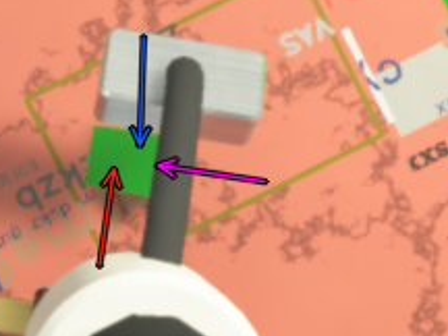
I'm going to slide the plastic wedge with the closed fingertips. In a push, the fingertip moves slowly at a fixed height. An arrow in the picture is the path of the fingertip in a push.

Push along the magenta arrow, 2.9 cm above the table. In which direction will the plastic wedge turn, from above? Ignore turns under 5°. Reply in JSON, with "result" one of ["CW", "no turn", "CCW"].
{"result": "no turn"}
